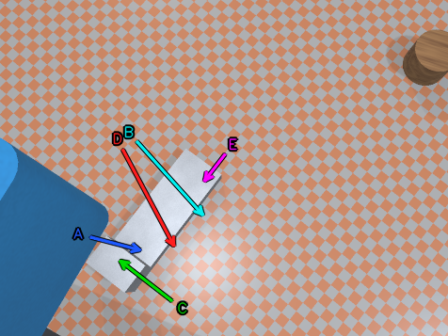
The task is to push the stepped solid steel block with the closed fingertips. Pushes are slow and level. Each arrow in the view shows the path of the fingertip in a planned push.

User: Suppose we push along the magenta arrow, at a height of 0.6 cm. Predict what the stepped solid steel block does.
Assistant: It slides along with almost no turn.
